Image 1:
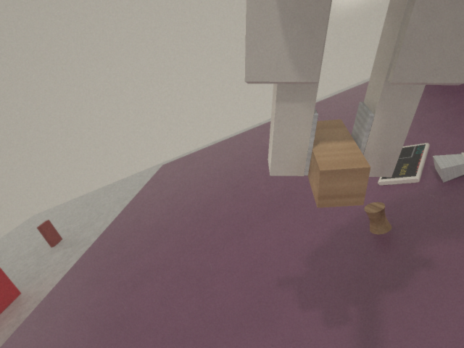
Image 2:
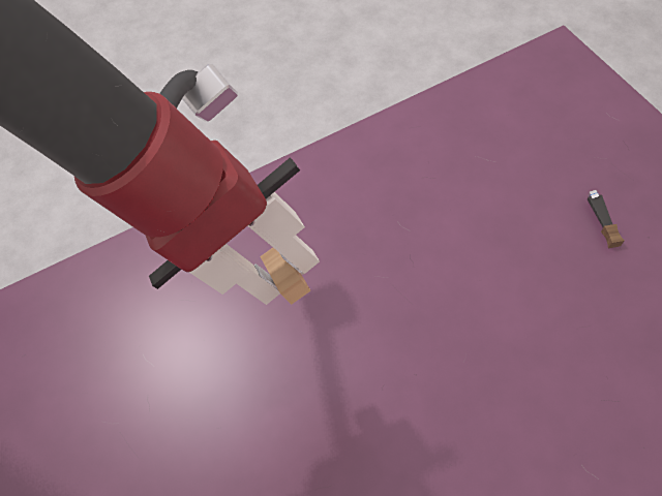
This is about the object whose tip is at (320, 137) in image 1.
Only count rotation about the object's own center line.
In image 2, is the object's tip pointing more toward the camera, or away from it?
toward
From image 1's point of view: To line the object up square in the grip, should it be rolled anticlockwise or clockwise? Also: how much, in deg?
clockwise, 5.6 degrees
